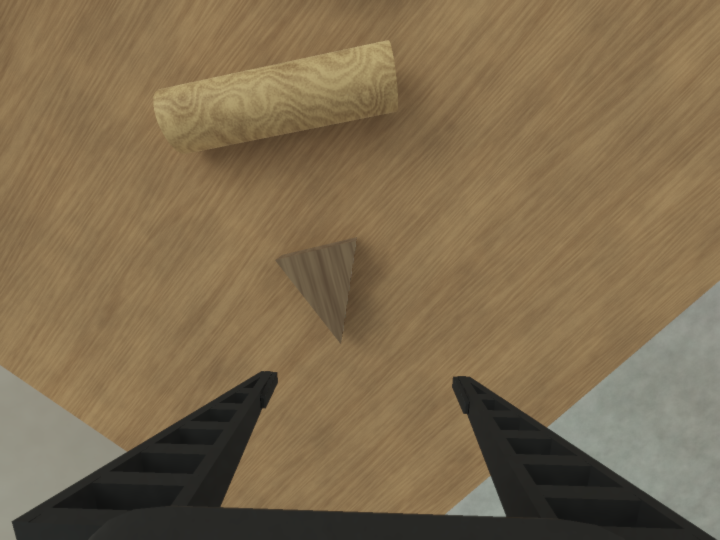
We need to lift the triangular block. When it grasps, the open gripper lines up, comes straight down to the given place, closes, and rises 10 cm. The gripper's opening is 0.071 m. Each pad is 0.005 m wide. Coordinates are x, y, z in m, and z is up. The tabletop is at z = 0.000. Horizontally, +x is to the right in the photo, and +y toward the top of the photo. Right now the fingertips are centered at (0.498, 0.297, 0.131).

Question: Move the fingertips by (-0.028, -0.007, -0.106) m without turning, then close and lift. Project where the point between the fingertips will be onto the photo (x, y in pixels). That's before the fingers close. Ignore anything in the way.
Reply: (327, 307)

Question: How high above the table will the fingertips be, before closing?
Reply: 0.025 m

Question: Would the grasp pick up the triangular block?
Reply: No

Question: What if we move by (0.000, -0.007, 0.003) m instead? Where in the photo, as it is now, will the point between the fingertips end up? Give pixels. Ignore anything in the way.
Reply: (364, 399)

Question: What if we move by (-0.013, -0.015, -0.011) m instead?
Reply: (336, 395)

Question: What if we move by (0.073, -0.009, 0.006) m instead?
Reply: (550, 411)

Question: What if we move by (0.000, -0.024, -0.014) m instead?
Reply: (364, 410)

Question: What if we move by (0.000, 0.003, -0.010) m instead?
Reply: (364, 360)

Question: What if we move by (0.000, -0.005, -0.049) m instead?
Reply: (365, 339)

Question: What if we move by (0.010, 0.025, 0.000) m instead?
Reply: (390, 321)
